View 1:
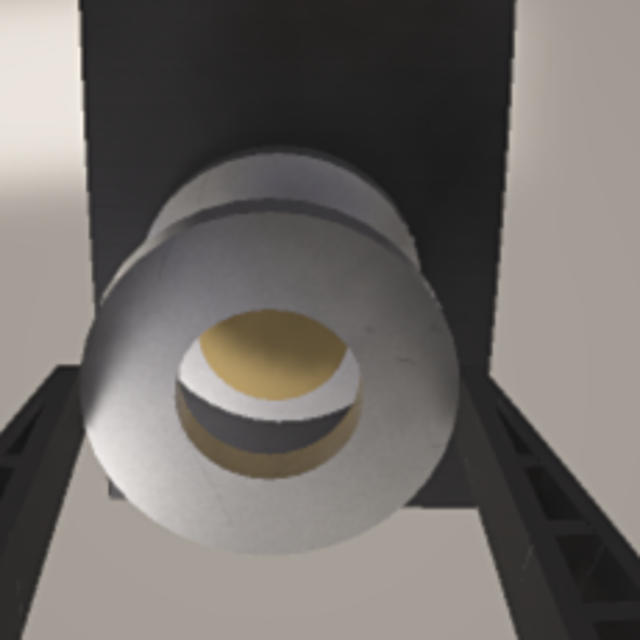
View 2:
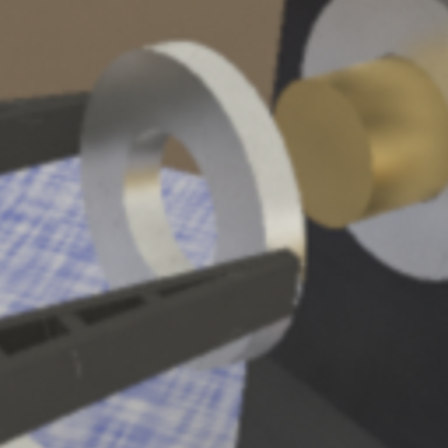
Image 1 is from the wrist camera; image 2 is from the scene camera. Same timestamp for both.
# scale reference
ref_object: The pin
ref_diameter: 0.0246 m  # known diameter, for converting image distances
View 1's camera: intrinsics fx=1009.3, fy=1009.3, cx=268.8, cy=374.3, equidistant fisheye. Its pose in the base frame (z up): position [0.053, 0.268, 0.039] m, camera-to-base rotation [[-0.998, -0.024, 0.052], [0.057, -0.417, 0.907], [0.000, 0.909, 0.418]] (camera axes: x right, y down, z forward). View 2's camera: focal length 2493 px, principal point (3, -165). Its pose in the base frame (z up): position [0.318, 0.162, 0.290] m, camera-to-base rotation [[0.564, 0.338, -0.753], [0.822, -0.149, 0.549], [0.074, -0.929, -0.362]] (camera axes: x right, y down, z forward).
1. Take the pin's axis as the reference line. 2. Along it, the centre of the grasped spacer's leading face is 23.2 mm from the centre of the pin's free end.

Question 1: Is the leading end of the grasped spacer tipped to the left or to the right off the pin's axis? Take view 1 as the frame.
Left

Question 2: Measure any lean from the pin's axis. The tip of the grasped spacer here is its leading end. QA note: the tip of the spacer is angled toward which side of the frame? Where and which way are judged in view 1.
Left

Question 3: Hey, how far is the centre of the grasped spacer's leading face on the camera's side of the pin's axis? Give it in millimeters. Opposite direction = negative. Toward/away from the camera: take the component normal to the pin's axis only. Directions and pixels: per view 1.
3.1

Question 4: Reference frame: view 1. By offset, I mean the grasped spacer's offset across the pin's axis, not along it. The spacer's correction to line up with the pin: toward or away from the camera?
Away

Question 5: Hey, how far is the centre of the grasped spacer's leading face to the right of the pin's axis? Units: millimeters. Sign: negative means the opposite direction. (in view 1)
0.3

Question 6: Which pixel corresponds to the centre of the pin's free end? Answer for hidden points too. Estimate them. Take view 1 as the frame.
(273, 331)

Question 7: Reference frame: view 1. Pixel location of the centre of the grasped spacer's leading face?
(269, 375)

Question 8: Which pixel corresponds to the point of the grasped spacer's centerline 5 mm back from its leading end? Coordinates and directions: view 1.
(269, 390)

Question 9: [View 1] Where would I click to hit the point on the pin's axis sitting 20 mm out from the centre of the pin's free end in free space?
(266, 384)

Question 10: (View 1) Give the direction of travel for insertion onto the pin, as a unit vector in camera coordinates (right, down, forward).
[0.06, -0.42, 0.91]

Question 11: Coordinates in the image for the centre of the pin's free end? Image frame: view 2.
(321, 152)

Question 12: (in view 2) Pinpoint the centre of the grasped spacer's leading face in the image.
(205, 200)

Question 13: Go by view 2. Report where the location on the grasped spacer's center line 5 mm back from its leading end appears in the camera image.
(179, 206)

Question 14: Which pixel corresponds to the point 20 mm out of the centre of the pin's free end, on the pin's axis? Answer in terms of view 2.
(225, 180)

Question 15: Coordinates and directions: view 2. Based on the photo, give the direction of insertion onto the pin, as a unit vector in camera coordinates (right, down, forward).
[0.82, -0.15, 0.55]

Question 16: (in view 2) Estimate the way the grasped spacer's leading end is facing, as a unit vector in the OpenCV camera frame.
[0.85, -0.13, 0.51]

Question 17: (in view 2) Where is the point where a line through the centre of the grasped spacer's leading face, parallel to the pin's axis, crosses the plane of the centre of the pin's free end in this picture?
(316, 167)

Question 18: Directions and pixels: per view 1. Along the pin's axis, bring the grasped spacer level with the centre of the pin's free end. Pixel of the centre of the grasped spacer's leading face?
(277, 314)
